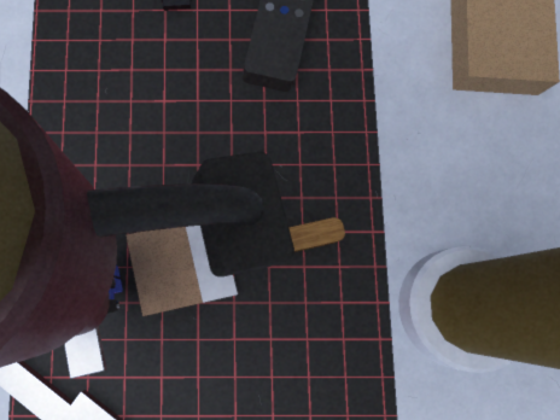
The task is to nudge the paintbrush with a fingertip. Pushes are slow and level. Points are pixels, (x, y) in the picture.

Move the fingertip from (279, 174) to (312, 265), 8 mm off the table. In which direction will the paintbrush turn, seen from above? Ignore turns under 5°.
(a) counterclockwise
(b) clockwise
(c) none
b
